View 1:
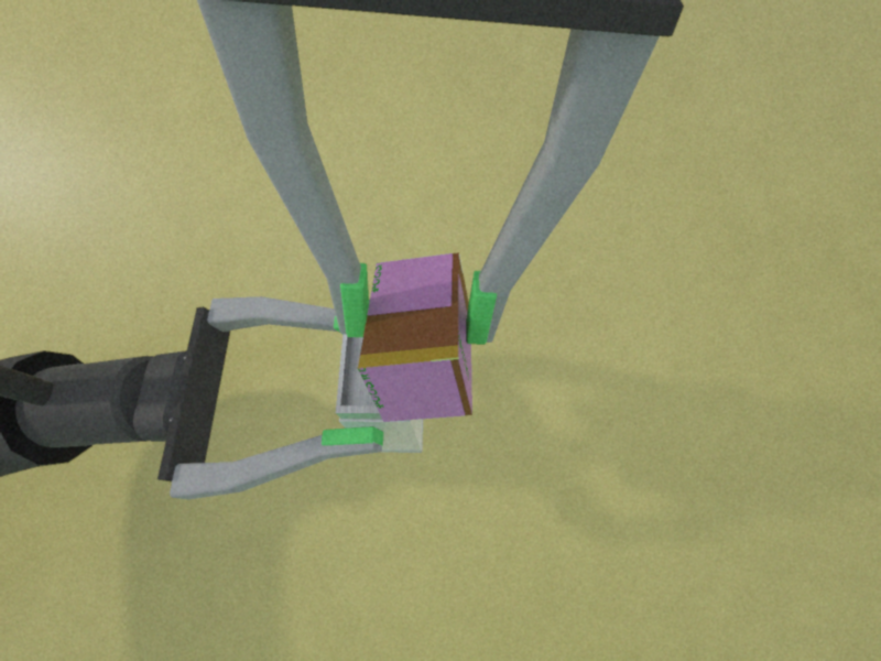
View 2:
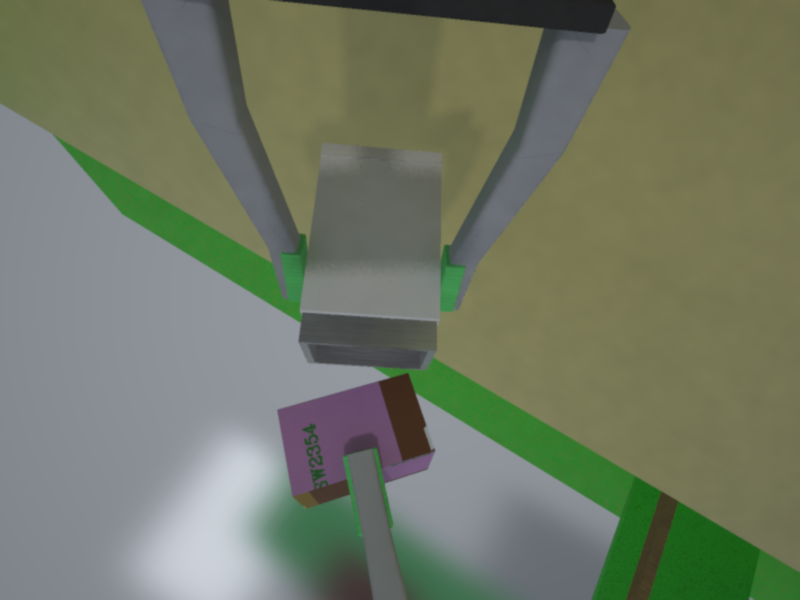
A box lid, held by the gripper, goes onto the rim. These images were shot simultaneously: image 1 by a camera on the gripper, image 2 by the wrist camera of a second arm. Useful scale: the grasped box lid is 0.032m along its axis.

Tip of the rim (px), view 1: (374, 357)
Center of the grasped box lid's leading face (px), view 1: (430, 362)
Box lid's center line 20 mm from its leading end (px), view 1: (420, 328)
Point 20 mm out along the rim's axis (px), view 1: (367, 339)
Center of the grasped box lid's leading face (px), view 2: (347, 404)
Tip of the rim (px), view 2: (367, 357)
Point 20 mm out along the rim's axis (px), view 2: (363, 409)
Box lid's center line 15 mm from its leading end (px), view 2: (356, 438)
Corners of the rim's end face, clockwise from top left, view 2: (298, 341), (436, 350), (426, 370), (307, 363)
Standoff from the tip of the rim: 14.1 mm
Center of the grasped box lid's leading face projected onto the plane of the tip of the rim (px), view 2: (350, 371)
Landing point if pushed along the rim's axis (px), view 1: (432, 373)

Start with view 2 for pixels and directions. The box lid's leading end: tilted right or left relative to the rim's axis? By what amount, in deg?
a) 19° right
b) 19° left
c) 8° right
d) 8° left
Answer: b

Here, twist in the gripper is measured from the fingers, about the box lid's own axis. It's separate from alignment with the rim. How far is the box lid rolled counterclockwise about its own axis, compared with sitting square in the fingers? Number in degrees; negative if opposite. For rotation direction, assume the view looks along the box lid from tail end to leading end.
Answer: -1

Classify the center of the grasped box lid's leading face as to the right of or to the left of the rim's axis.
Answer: Left

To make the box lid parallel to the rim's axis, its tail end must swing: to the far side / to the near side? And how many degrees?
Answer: 10° to the far side

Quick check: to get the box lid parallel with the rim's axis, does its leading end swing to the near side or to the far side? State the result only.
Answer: Near side

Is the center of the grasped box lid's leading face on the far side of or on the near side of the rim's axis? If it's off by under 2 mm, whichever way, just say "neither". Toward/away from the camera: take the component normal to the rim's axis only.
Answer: Far side
